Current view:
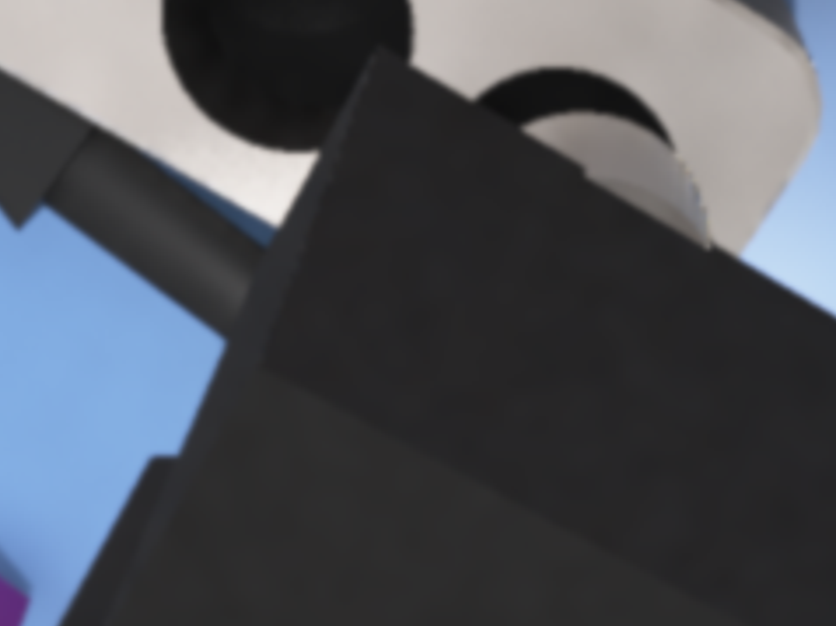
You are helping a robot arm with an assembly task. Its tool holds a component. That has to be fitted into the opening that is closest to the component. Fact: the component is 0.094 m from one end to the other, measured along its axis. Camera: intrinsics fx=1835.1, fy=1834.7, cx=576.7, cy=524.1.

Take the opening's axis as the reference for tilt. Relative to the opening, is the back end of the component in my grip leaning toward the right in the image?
Yes
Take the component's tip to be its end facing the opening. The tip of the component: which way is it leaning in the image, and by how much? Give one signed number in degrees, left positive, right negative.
2°
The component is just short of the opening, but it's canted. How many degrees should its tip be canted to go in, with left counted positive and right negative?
-2°
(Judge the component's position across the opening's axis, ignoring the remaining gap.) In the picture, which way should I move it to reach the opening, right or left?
left
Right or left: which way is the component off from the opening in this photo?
It's off to the right.
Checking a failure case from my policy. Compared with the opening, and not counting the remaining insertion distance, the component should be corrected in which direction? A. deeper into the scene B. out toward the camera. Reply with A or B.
B
